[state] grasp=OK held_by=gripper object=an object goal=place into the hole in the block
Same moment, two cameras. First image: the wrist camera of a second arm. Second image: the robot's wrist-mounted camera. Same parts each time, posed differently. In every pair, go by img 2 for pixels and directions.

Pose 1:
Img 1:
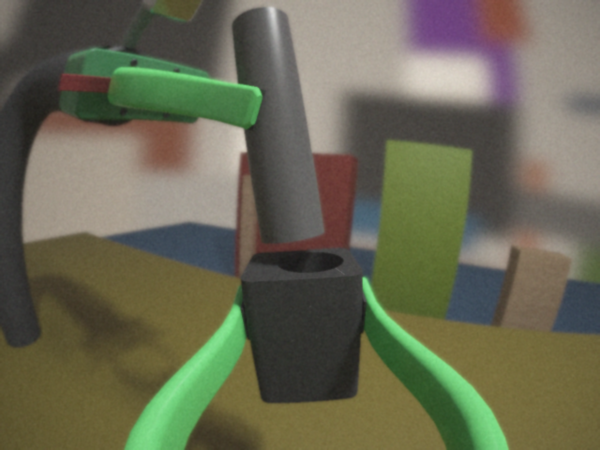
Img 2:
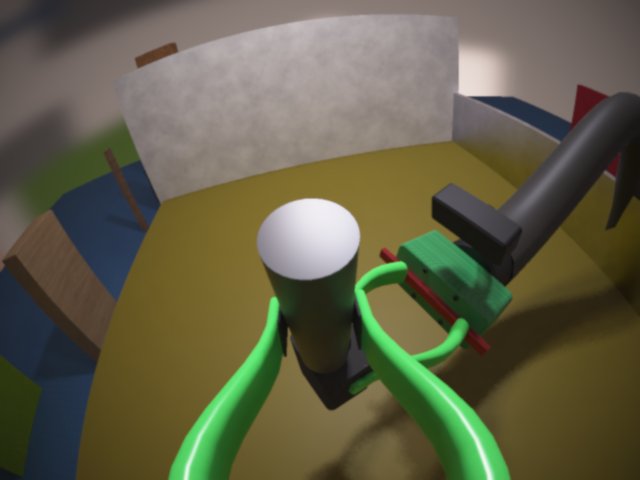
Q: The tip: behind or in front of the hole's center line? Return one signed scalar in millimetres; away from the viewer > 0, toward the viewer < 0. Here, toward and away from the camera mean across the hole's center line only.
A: -9

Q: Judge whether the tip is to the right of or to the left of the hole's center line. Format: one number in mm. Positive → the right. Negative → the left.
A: -3

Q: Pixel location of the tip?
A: (324, 350)

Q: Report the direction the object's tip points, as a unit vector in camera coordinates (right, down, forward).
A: [0.05, 0.59, 0.80]

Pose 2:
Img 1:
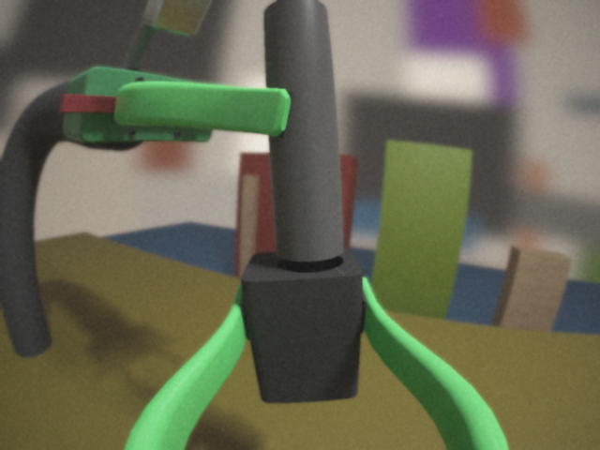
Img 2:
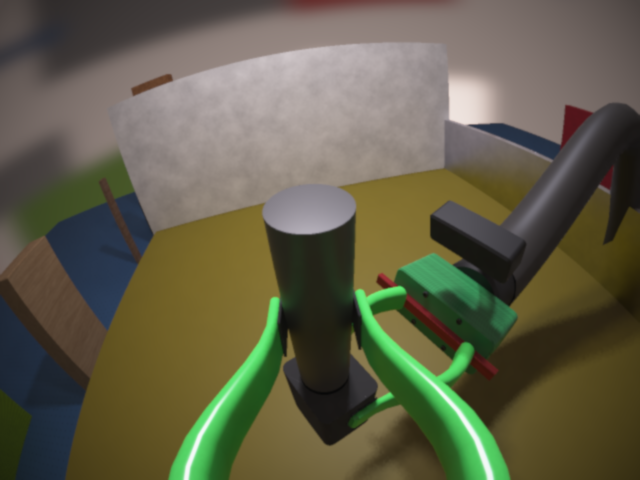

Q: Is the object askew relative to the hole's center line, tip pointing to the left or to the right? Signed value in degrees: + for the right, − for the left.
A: 0

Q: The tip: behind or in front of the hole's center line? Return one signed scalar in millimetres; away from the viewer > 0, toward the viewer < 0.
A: 0

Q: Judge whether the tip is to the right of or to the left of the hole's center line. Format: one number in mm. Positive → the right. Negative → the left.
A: 0

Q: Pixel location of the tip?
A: (324, 369)

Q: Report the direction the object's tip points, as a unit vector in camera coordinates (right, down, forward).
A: [0.05, 0.76, 0.65]

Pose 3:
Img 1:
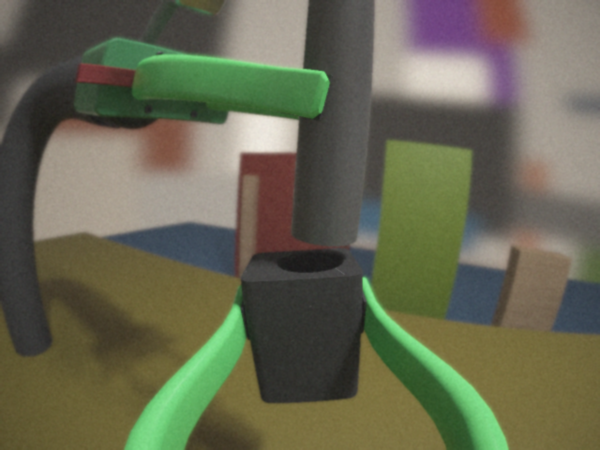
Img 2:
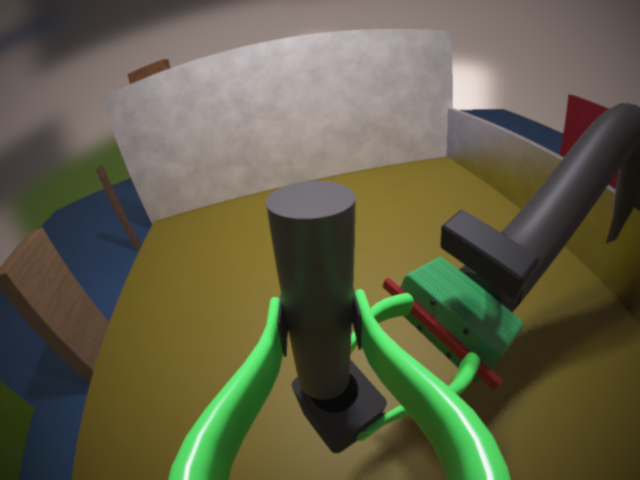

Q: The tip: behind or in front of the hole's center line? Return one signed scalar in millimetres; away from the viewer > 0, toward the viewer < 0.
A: 4

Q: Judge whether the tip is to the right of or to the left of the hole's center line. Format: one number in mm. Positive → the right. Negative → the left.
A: -5

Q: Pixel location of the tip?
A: (323, 377)

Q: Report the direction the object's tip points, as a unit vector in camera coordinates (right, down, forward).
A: [0.04, 0.82, 0.57]

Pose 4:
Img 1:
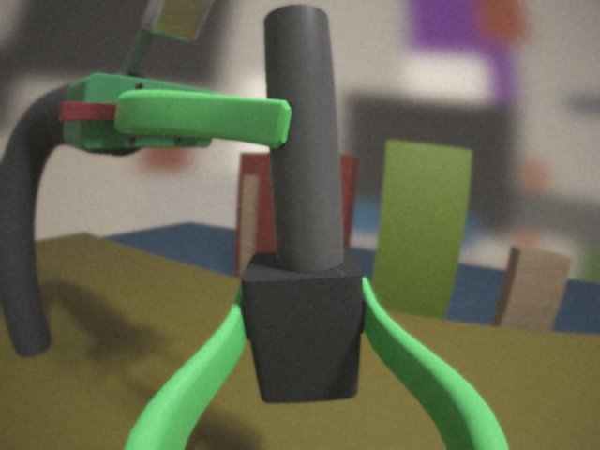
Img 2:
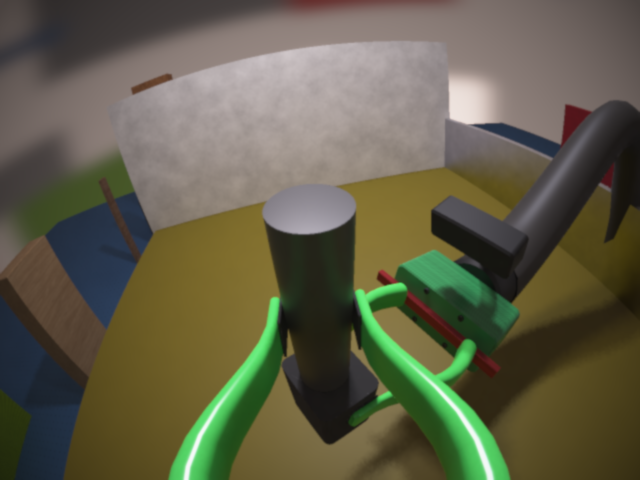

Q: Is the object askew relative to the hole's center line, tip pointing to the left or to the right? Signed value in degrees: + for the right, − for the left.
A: 0

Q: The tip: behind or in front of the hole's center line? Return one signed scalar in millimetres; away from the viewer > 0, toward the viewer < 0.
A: 0

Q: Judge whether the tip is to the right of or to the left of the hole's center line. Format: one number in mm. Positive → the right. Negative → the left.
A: 0

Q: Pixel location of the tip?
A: (324, 369)

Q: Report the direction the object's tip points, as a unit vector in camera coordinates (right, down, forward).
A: [0.05, 0.76, 0.65]

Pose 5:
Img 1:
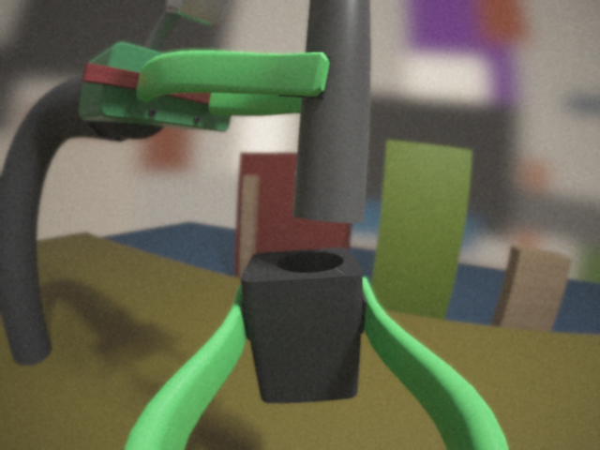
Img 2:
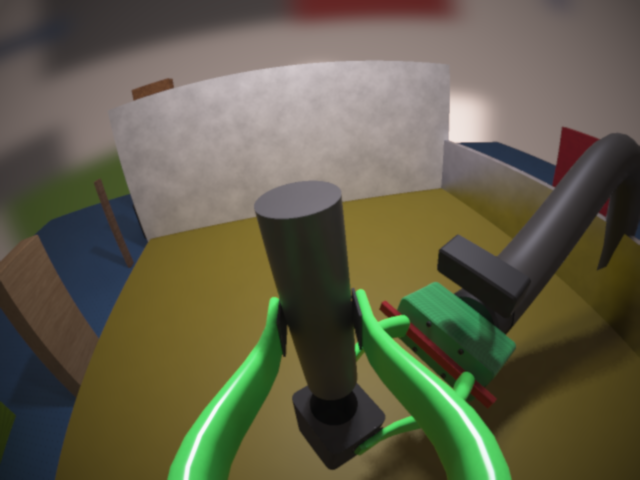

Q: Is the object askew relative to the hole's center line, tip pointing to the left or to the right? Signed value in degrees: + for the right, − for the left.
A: 8

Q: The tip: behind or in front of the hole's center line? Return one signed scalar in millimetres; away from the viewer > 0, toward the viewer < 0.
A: 8

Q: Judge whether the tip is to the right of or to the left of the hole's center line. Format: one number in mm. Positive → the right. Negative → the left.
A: -2

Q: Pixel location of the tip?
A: (331, 377)

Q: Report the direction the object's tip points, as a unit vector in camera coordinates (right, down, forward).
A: [0.13, 0.82, 0.56]

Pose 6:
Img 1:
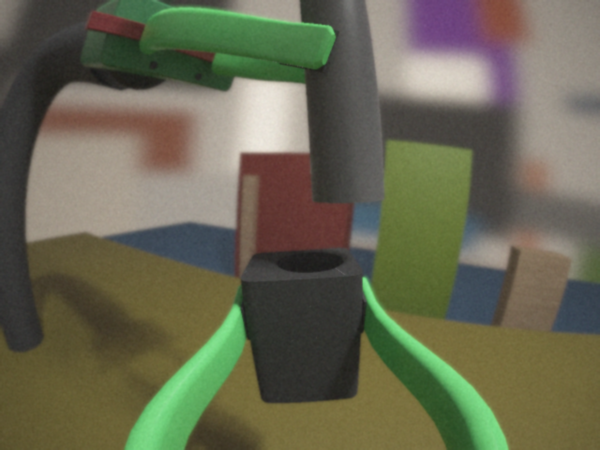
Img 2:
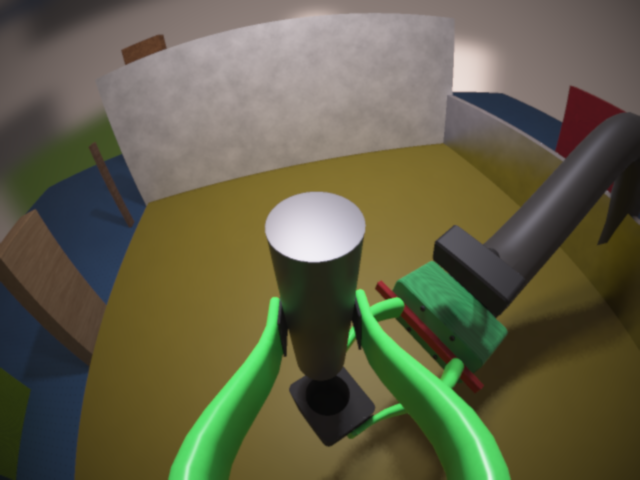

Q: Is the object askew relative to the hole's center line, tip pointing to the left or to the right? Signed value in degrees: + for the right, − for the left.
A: 0

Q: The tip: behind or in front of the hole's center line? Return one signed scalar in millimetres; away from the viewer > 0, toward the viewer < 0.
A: 16

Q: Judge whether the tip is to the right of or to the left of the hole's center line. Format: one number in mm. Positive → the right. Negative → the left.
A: -4

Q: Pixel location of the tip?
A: (320, 357)

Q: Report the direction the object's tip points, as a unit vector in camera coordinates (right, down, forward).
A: [0.01, 0.66, 0.75]
